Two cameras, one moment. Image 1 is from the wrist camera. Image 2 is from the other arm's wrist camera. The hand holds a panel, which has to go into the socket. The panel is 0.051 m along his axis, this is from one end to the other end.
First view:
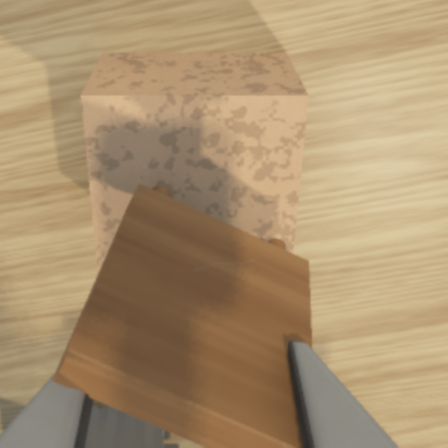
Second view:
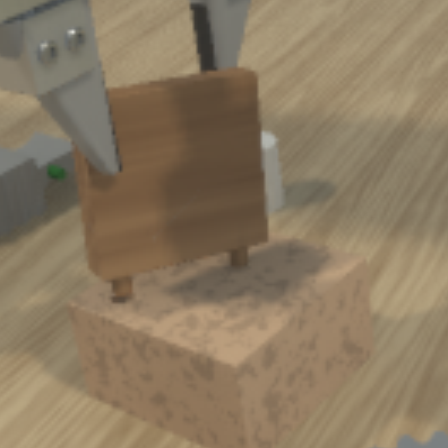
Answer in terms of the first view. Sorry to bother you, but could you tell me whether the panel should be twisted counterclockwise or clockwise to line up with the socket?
Counterclockwise

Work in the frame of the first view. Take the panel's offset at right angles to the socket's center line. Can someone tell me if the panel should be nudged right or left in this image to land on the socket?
It should be nudged left.

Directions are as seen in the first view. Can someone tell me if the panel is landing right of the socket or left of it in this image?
It's landing right of it.

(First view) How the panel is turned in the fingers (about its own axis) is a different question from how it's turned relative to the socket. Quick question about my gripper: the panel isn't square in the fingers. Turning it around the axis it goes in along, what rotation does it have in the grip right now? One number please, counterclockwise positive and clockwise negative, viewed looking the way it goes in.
-23°

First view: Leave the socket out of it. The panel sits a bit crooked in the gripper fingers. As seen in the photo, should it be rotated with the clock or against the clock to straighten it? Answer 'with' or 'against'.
against

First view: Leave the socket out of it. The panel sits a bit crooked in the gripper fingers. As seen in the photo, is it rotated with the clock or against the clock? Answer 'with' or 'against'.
with

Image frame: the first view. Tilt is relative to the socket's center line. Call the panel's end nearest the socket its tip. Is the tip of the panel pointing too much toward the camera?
Yes

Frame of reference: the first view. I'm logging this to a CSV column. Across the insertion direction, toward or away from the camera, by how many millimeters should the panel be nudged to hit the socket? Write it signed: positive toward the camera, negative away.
-12

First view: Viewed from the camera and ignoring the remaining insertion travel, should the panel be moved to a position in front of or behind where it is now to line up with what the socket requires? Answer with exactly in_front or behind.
behind

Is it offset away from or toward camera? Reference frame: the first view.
Toward

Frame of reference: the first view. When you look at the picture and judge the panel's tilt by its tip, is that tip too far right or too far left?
The tip is too far right.

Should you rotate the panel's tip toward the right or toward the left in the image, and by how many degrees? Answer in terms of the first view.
Toward the left, 10°
